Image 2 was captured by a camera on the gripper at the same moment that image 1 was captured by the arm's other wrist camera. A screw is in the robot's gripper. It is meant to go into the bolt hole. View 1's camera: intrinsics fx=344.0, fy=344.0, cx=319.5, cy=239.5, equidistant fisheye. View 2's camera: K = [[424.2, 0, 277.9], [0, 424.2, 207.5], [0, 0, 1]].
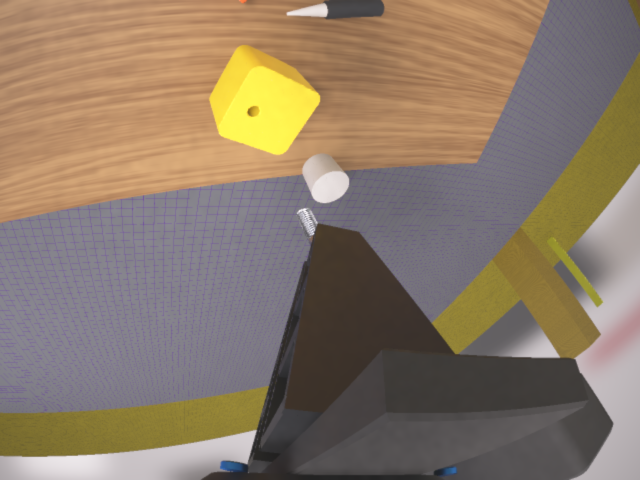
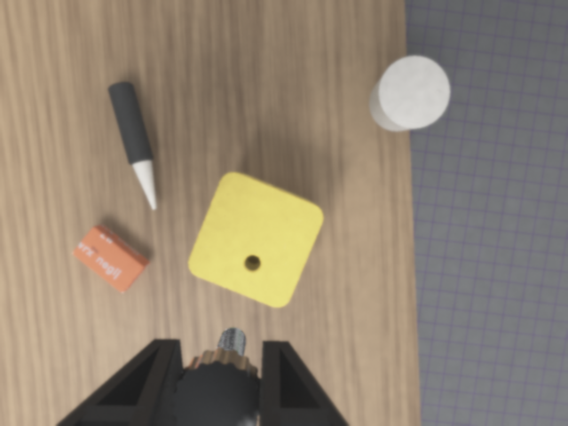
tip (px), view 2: (233, 339)
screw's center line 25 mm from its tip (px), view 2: (218, 397)
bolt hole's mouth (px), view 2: (252, 263)
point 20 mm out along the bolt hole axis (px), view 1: (262, 129)
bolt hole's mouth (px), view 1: (253, 112)
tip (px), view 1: (303, 213)
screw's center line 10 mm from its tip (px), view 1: (313, 232)
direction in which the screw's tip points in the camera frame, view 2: [-0.01, -0.07, 1.00]
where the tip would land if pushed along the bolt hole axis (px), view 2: (252, 264)
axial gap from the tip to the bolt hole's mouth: 82.9 mm
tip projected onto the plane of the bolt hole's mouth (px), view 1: (252, 111)
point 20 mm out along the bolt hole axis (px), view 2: (249, 273)
